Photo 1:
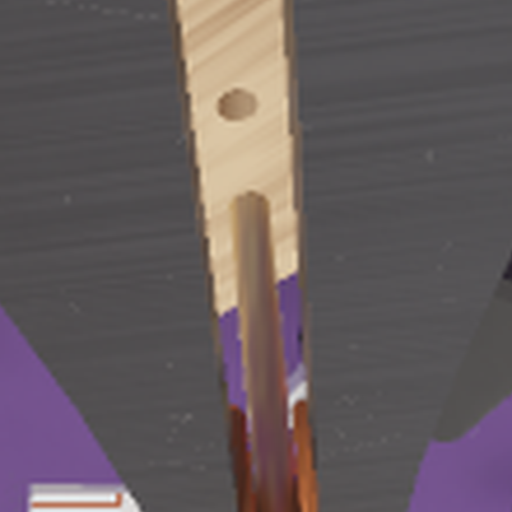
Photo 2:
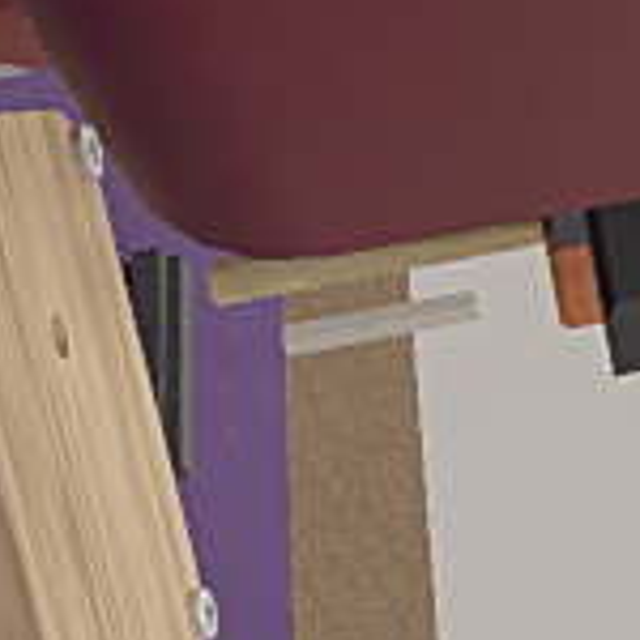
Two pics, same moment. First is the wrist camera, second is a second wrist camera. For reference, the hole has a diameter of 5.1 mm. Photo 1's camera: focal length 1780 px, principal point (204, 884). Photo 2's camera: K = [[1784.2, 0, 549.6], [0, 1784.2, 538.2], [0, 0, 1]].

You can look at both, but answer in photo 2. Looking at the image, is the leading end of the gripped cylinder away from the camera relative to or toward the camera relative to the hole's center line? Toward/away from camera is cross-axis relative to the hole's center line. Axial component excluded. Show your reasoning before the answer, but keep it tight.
Photo 2: leading end at (212, 284), hole at (59, 335)
Photo 1: leading end at (249, 205), hole at (237, 105)
Let g be the gap along the axis, d the offset away from photo 2's camera, and s the offset downward in photo 2
s ≈ -2.3 mm
In photo 2 it looks 16.9 mm out along the axis: 0.95 g + 0.32 d = 16.9
In photo 1 it looks 0.7 mm across the axis (right is positive): 0.51 d - 0.86 s = 0.7
Solving: g = 18.6 mm, d = -2.5 mm
So: Toward
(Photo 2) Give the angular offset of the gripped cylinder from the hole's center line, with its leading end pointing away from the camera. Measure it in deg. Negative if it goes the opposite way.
-3
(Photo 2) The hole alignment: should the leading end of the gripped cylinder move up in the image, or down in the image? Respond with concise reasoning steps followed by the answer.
Leading end at (212, 284), hole at (59, 335)
Gap along the axis ≈ 18.7 mm
Pushed straight in, it lands at (47, 316)
Its miss has a component of 21.2 px up in the image
Scale that way ≈ 9.22 px/mm
Offset = 21.2 / 9.22 = 2.3 mm
So: Down
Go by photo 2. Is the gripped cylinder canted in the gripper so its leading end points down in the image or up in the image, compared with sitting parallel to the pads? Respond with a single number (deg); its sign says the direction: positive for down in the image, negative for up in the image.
0
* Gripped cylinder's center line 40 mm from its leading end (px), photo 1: (277, 506)
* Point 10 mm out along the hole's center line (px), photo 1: (240, 169)
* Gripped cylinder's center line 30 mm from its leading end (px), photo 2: (484, 233)
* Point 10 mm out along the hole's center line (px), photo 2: (146, 319)
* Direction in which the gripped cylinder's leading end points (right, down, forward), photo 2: [-0.98, 0.18, 0.03]
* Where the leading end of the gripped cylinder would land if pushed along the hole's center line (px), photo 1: (241, 83)
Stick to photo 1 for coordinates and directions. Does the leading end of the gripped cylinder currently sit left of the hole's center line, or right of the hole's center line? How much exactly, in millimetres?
Right, 0.7 mm
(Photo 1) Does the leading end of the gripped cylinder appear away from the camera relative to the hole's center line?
No
